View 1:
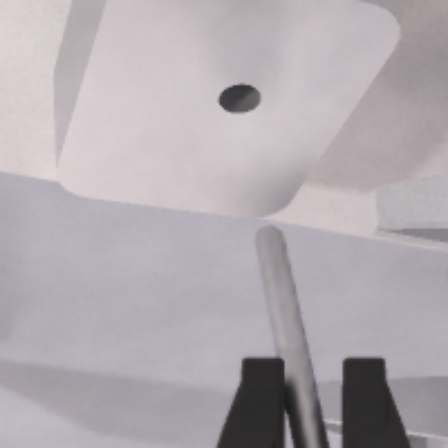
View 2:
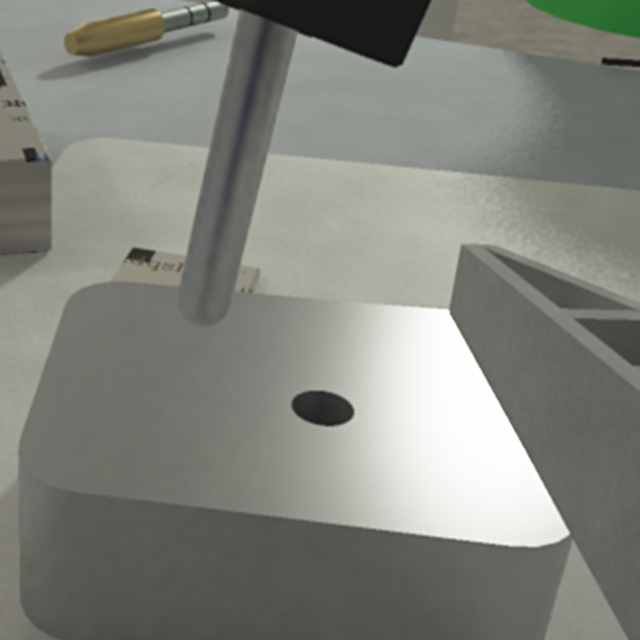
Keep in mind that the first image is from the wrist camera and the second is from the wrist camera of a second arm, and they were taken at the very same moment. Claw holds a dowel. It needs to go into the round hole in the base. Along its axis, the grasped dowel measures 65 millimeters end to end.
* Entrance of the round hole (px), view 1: (240, 99)
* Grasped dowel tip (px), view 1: (267, 229)
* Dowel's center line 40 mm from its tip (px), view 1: (303, 409)
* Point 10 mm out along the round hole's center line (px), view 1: (245, 144)
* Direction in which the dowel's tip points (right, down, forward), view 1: [-0.18, -0.85, 0.49]
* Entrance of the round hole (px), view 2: (322, 407)
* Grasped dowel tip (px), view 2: (198, 322)
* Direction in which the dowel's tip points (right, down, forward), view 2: [-0.12, 0.86, 0.49]
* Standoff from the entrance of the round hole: 16.3 mm
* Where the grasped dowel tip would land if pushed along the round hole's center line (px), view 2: (189, 438)
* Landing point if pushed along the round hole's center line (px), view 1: (257, 159)

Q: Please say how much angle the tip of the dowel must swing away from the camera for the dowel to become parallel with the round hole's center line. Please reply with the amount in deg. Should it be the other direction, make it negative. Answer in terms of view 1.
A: -6.8

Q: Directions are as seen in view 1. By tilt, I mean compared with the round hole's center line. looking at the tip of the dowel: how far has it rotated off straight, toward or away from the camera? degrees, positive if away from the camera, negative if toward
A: +6.8°

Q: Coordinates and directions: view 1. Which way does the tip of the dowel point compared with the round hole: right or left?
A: Left

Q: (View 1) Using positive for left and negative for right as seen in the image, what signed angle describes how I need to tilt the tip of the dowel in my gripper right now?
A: -3.0°

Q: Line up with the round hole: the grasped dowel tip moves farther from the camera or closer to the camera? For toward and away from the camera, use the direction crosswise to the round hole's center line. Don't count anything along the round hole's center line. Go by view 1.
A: Closer

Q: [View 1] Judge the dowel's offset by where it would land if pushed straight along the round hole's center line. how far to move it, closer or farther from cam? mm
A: closer, 18.3 mm

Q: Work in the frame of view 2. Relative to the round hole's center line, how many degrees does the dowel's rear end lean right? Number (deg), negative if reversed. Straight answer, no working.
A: +7.4
